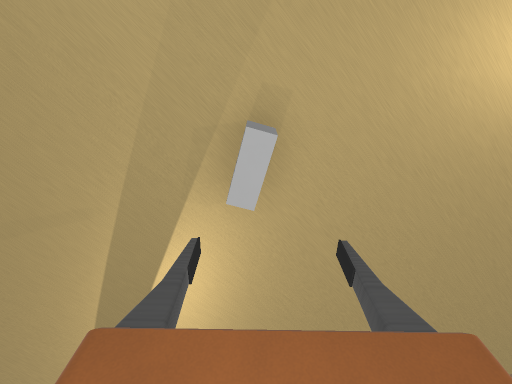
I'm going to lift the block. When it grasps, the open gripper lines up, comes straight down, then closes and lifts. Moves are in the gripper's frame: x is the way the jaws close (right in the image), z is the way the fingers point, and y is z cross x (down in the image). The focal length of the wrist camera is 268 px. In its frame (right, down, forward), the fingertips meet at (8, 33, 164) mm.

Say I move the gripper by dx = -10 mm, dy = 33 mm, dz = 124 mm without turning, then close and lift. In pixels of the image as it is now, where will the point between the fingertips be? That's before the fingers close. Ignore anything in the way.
(253, 202)

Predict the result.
A finger catches its edge, and pushes it aside.

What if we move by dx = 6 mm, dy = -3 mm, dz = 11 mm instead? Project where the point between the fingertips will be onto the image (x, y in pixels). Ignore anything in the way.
(277, 232)

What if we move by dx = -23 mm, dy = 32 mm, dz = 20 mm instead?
(234, 265)

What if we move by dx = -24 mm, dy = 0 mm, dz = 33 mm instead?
(233, 218)

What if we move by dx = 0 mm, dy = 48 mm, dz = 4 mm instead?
(265, 298)
